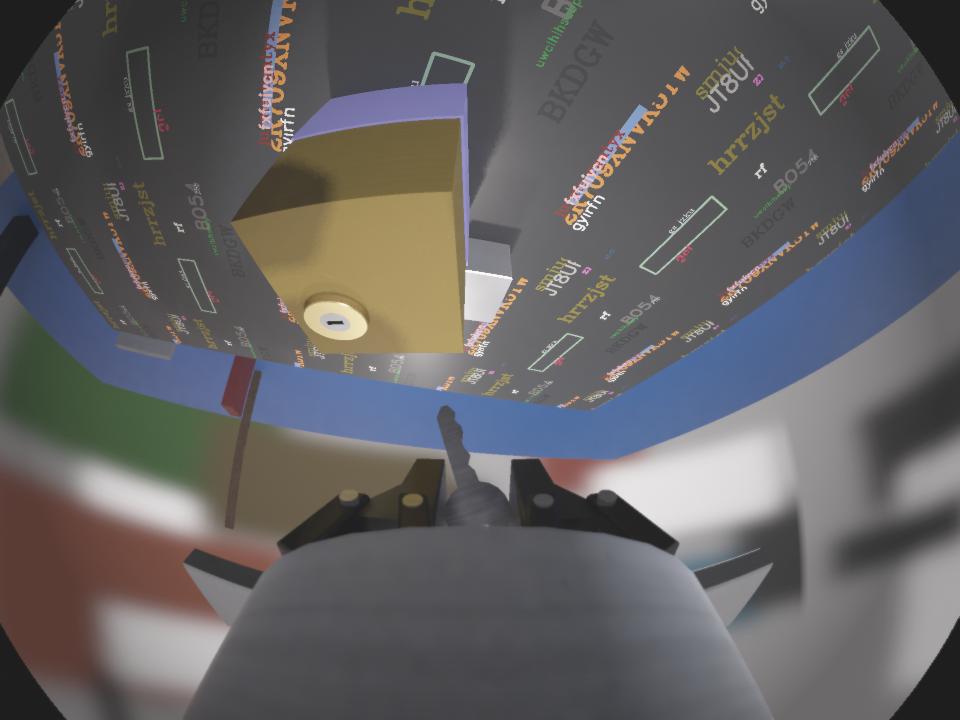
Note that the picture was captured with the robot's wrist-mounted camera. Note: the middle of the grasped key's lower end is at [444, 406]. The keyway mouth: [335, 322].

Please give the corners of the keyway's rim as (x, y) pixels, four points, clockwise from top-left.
[325, 321], [342, 320], [344, 324], [328, 324]
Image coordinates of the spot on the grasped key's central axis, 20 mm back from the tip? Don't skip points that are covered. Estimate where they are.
[463, 467]
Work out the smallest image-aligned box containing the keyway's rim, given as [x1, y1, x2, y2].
[325, 320, 344, 324]
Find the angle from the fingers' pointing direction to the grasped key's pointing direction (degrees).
50
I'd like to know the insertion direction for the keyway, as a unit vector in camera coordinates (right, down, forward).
[0.00, -0.89, 0.46]
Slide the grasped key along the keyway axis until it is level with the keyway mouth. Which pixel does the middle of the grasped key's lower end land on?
[448, 318]
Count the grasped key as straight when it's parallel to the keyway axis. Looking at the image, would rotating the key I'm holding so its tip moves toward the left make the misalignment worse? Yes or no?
Yes
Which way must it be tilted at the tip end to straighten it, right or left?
right
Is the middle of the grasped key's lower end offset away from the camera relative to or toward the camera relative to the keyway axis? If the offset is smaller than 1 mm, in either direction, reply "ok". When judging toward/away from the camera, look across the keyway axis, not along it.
Toward
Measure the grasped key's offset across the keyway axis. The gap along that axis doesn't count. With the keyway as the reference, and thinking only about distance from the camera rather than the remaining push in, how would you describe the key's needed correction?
Further from the camera
